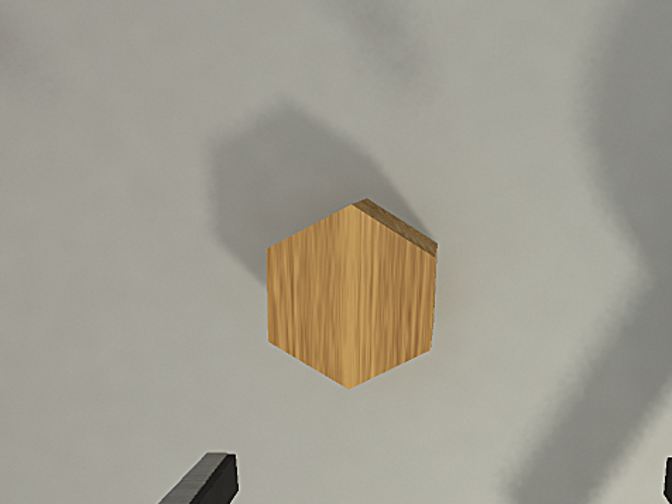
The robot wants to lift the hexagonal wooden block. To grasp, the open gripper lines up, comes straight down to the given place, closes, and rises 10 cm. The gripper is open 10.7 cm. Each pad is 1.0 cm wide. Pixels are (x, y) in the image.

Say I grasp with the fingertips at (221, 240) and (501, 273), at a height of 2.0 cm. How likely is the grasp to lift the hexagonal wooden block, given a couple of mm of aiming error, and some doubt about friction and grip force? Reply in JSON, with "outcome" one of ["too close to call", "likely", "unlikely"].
{"outcome": "likely"}
